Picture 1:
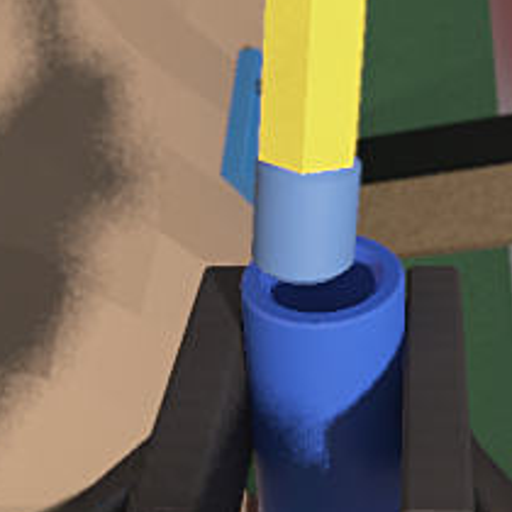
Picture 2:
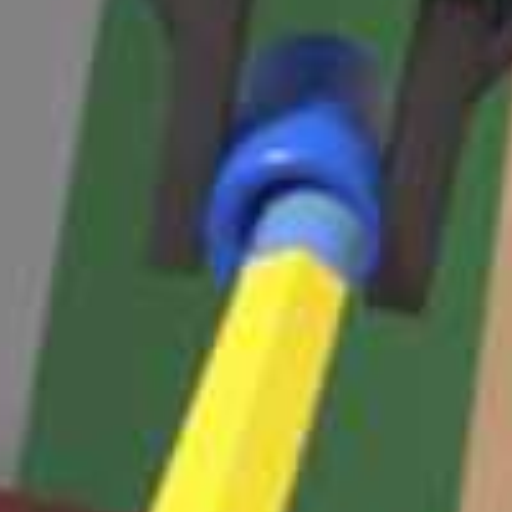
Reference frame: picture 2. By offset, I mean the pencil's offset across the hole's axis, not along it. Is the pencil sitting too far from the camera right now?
No

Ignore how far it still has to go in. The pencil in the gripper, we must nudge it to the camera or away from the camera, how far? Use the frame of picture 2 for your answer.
Away from the camera, 1.2 mm.

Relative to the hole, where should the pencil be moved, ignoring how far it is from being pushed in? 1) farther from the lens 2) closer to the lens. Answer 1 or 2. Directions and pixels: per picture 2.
1

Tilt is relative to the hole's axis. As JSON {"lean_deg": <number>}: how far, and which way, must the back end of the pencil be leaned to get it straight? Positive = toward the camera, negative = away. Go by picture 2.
{"lean_deg": 5.3}

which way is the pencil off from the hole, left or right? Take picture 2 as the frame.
right

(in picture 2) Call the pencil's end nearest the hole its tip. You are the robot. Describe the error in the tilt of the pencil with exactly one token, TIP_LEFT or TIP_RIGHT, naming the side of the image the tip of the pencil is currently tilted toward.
TIP_RIGHT
